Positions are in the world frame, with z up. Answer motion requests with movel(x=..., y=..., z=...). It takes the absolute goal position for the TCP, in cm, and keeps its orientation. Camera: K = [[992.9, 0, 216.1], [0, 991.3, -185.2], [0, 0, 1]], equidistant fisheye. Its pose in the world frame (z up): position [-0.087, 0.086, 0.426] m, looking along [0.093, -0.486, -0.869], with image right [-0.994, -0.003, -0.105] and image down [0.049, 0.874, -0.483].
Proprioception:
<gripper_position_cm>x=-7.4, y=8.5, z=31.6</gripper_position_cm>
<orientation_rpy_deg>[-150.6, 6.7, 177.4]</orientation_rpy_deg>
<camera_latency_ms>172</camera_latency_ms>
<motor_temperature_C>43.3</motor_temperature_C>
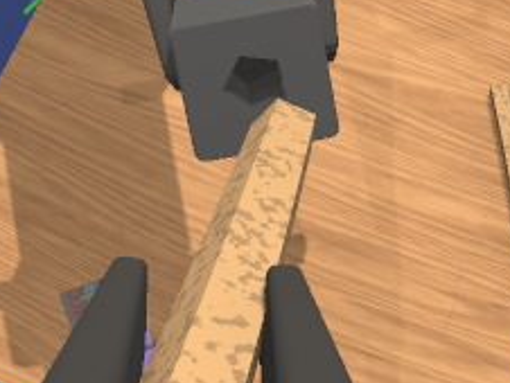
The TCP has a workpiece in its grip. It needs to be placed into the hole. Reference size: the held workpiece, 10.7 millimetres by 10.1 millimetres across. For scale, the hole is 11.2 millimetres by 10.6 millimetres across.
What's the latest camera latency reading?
172 ms
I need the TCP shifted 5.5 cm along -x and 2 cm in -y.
movel(x=-12.9, y=6.5, z=31.6)
